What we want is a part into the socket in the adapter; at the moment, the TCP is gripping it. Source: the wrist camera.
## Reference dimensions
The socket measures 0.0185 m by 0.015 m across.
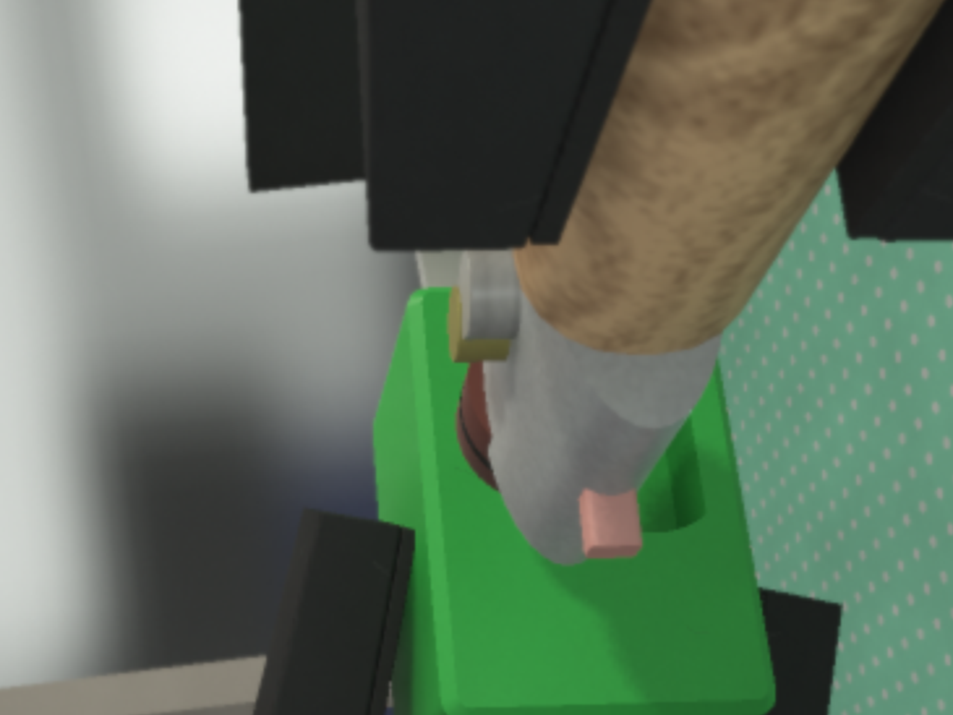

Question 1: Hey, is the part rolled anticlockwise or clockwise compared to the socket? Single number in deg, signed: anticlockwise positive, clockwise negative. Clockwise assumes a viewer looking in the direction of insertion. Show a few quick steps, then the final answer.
Across its tip, its midline runs from (479, 436) to (591, 434)
Matched to the socket, that would run from (480, 437) to (591, 433)
So it's rolled about 1° clockwise
So: -1
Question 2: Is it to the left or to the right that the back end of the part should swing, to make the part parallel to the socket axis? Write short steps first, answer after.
Tip at (535, 435)
50 mm back along its center line: (675, 109)
If it were straight, that would be at (724, 97)
The difference has a component of 49.4 px to the left
At about 15.75 px/mm, that's 49.4 / 15.75 = 3.1 mm
Its back end leans asin(3.1 / 50) = 4° that way, so its tip points to the right
So: Right
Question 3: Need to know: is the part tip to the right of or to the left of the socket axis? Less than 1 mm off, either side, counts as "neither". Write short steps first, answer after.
Tip at (535, 435), socket at (644, 452)
Gap along the axis ≈ 11.9 mm
Pushed straight in, it lands at (509, 483)
Its miss has a component of 137.5 px to the left
Scale that way ≈ 9.27 px/mm
Offset = 137.5 / 9.27 = 14.8 mm
So: Left
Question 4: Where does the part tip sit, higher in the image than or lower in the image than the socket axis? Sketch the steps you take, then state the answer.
Tip at (535, 435), socket at (644, 452)
Gap along the axis ≈ 11.9 mm
Pushed straight in, it lands at (509, 483)
Its miss has a component of 34.2 px toward the bottom of the picture
Scale that way ≈ 8.66 px/mm
Offset = 34.2 / 8.66 = 3.9 mm
So: Lower
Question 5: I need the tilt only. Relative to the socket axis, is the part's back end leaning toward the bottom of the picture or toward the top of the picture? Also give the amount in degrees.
Down, 1°
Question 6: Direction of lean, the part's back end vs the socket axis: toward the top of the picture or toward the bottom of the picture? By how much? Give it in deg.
Down, 1°
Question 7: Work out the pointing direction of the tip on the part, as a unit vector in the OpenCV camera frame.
[0.00, 0.32, 0.95]
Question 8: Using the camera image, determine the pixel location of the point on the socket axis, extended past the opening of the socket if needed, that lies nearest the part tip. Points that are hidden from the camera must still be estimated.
(681, 402)
